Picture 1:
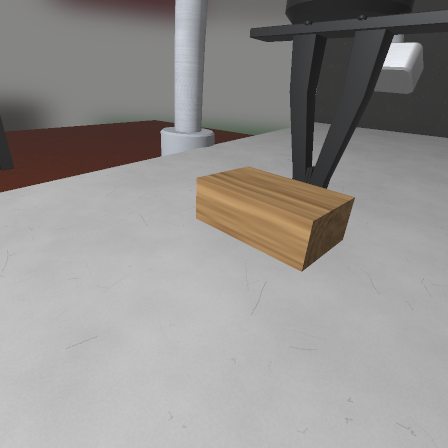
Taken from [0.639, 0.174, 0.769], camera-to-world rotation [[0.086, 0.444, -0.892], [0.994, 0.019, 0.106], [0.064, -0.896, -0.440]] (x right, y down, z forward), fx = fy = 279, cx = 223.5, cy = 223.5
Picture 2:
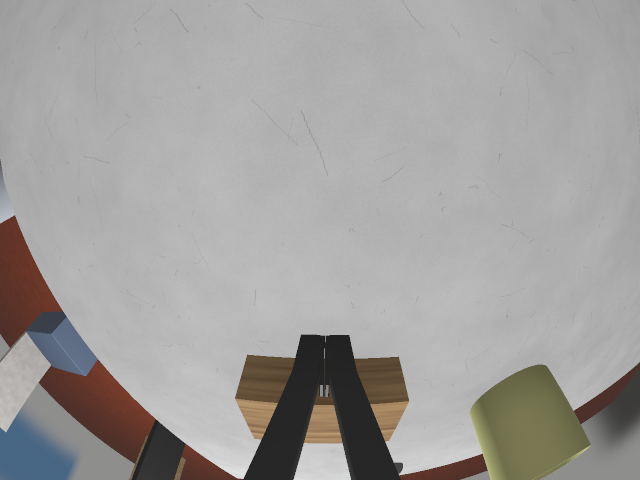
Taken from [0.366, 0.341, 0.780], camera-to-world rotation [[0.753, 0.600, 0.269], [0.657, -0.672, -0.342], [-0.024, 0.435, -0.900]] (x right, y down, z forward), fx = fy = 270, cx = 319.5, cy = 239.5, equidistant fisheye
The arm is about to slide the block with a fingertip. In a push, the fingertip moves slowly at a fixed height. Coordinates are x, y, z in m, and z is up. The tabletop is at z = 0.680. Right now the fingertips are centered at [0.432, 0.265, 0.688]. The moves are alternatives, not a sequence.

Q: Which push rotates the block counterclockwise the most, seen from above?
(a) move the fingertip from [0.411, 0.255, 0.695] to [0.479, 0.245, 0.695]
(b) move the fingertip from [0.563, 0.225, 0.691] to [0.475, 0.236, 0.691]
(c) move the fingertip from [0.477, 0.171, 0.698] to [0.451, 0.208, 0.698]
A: (b)

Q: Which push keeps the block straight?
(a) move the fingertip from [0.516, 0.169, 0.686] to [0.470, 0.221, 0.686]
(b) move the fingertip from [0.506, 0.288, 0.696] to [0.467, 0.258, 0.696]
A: (a)

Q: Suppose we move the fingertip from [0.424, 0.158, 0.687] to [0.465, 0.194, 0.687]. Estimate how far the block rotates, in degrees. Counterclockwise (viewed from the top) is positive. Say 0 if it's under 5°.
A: 18

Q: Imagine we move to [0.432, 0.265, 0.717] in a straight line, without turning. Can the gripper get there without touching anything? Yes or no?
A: Yes

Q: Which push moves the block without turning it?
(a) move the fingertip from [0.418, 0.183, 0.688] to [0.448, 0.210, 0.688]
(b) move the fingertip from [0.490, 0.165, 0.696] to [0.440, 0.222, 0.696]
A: (a)

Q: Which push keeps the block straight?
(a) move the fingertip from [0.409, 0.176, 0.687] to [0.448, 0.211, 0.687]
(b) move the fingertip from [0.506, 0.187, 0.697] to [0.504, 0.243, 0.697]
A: (a)

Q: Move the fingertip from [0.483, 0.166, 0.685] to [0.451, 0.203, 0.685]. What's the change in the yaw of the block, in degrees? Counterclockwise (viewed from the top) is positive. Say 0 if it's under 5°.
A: -17

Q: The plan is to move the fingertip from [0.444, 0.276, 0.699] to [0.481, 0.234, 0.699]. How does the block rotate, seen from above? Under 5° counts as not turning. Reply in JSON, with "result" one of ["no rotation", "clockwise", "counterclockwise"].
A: {"result": "clockwise"}

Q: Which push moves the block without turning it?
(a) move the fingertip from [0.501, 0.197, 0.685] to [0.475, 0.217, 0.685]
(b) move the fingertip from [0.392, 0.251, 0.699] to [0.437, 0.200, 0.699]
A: (a)

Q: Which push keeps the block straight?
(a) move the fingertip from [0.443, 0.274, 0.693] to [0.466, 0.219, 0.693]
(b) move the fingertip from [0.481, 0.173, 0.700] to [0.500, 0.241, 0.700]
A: (a)

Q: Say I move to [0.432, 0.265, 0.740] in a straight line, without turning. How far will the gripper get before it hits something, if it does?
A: All the way
